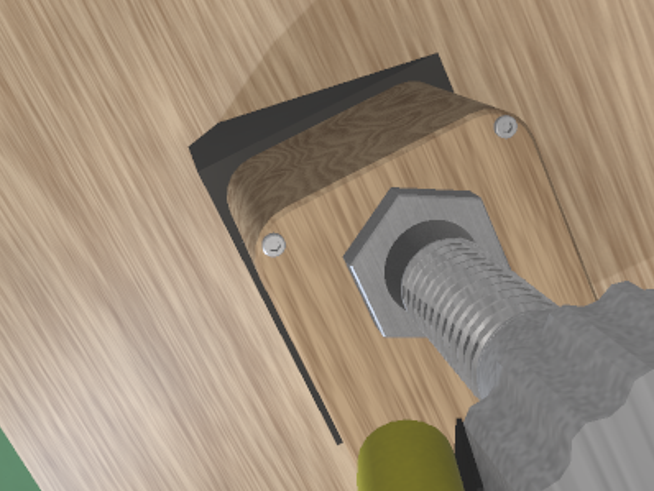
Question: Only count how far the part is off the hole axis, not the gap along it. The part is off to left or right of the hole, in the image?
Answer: Right
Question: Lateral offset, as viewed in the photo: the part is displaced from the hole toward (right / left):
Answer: Right
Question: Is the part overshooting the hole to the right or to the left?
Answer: right
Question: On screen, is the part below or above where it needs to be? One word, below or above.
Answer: below
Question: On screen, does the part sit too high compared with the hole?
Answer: No
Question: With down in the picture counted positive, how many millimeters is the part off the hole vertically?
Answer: 1.3 mm
